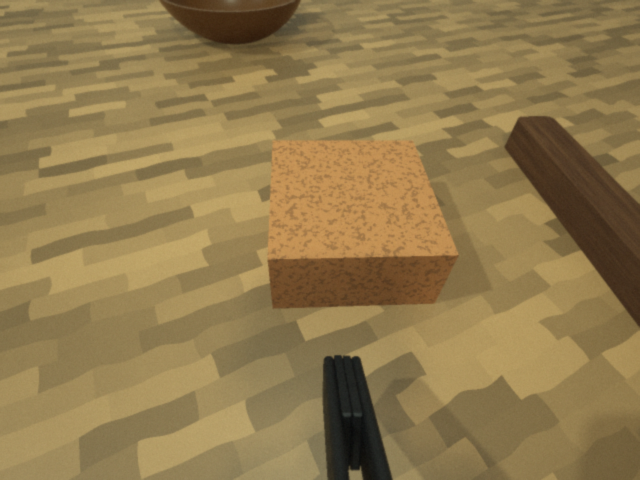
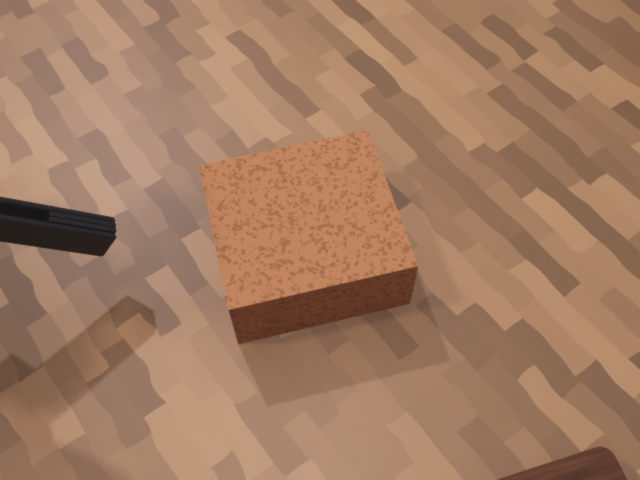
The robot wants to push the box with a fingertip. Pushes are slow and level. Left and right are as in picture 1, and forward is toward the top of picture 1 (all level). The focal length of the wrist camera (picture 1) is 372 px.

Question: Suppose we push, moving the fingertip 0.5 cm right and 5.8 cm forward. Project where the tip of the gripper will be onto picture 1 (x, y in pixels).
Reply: (348, 240)

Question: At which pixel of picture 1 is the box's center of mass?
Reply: (348, 217)

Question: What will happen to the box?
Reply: It slides along with almost no turn.

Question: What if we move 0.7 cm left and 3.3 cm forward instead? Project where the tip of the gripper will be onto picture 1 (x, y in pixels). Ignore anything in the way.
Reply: (318, 290)

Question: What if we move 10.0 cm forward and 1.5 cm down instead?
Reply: (331, 199)

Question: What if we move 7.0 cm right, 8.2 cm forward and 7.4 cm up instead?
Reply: (571, 33)

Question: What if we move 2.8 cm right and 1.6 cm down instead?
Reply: (417, 397)

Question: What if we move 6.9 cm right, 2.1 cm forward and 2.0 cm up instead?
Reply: (560, 290)
